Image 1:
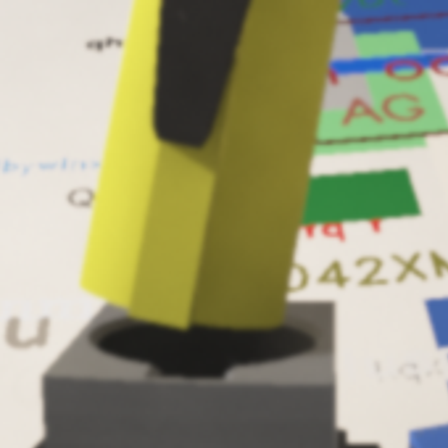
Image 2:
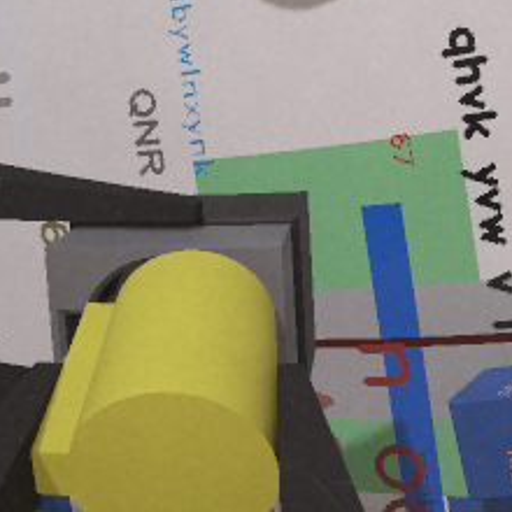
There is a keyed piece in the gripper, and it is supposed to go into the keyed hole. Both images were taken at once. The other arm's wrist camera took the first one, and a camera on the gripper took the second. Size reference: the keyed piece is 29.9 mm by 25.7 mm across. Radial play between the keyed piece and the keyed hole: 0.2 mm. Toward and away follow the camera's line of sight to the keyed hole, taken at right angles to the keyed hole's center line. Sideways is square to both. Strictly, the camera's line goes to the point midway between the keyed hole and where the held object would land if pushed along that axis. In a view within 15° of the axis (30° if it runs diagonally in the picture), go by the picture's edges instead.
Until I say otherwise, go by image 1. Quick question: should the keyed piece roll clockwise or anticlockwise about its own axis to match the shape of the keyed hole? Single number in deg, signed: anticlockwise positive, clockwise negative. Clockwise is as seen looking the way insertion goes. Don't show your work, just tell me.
1.9
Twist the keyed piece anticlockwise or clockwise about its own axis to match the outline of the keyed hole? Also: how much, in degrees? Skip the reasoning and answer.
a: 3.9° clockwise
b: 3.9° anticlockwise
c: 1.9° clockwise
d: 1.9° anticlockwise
d
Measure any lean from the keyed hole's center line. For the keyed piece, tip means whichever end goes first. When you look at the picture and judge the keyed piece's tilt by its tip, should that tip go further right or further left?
The tip should go further right.
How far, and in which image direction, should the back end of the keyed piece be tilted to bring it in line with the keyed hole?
11.1° to the left
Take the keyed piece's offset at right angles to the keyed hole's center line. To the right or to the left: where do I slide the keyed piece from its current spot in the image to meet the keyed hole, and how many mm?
To the right, 3 mm
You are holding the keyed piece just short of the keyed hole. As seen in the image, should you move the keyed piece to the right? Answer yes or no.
Yes
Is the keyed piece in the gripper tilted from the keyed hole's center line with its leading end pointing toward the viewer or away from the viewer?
toward
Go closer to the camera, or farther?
Closer.
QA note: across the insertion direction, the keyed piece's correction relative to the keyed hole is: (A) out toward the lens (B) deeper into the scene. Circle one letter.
A
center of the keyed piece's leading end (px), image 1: (181,302)
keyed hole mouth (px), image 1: (206,335)
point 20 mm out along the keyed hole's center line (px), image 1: (203,173)
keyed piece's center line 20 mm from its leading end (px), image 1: (209,147)
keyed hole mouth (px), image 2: (166,338)
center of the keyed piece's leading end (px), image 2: (194,322)
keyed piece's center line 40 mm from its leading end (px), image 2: (174,460)
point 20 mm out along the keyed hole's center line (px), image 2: (139,377)
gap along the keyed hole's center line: 3 mm
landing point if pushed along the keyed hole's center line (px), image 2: (197,317)
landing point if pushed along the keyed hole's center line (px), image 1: (181,324)
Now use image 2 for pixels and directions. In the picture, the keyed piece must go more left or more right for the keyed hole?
More left
